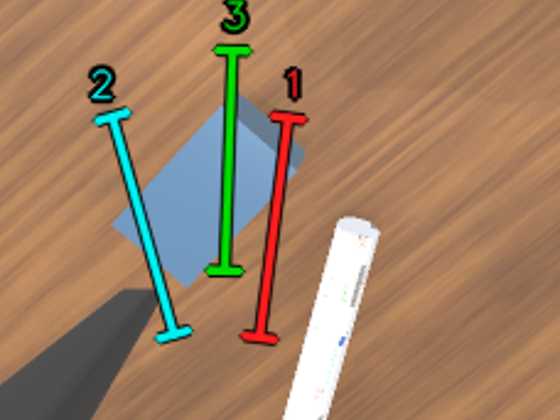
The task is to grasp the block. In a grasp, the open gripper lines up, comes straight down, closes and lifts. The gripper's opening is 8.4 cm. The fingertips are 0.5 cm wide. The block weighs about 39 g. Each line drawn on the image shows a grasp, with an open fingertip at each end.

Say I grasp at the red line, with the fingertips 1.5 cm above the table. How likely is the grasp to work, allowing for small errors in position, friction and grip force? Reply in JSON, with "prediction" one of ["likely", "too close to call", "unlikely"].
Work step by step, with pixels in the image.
Open fingertips: [259, 337] and [288, 117]
Way in: clear.
The fingers overlap it by 0.7 cm from their tips.
They meet a corner or a slope.
That's too steep for friction to hold.
Answer: {"prediction": "unlikely"}
